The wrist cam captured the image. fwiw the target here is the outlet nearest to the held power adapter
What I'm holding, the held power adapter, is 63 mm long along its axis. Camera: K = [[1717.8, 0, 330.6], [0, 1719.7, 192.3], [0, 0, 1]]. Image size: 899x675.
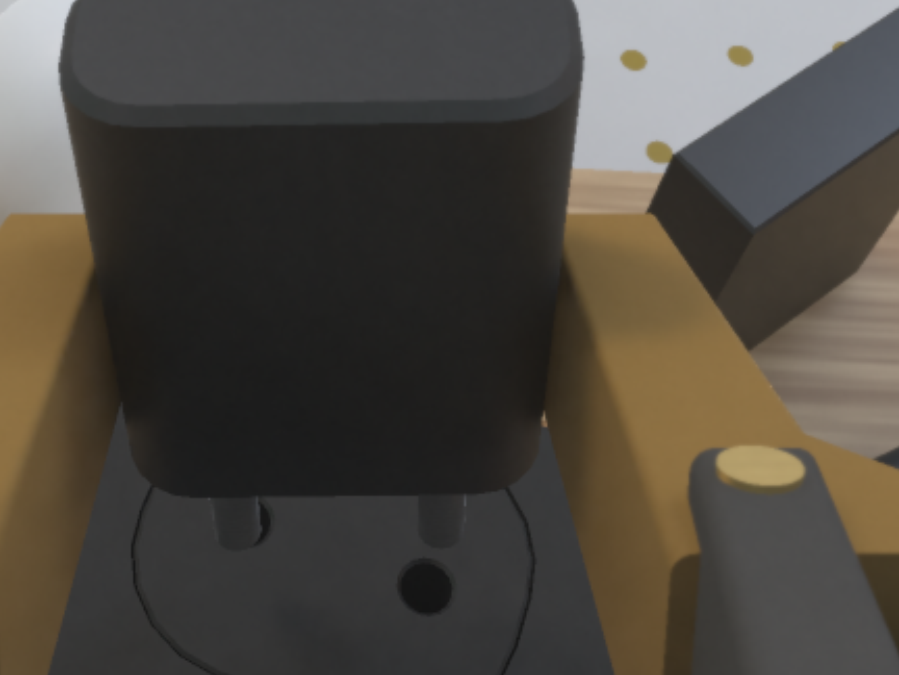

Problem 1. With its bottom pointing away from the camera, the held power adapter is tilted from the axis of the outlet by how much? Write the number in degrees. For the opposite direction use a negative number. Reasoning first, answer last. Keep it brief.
Bottom at (339, 532)
50 mm back along its center line: (325, 166)
If it were straight, that would be at (414, 253)
The difference has a component of 67.9 px away from the camera
At about 11.73 px/mm, that's 67.9 / 11.73 = 5.8 mm
Its rear end leans asin(5.8 / 50) = 7° that way, so its bottom points toward the camera
Final answer: -7
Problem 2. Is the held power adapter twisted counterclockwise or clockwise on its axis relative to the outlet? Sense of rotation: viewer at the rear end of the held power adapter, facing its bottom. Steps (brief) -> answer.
Across its bottom, its midline runs from (215, 533) to (462, 530)
Matched to the outlet, that would run from (223, 499) to (458, 565)
So it's rolled about 19° counterclockwise
Final answer: Counterclockwise
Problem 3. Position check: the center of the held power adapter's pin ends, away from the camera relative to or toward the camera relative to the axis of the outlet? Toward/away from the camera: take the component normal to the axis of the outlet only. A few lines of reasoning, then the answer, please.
Bottom at (339, 532), outlet at (335, 553)
Gap along the axis ≈ 8.5 mm
Pushed straight in, it lands at (329, 565)
Its miss has a component of 13.7 px toward the camera
Scale that way ≈ 9.64 px/mm
Offset = 13.7 / 9.64 = 1.4 mm
Final answer: Toward
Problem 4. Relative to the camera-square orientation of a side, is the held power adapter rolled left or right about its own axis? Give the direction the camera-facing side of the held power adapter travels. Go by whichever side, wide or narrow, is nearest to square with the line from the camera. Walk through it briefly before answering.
Across its bottom, its midline runs from (215, 533) to (462, 530)
Square to the camera, that would run from (215, 536) to (462, 527)
So it's rolled about 2° left
Final answer: Left
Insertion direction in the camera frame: [-0.10, 0.55, 0.83]
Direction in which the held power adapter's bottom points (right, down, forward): [0.02, 0.67, 0.74]
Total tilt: 11 deg
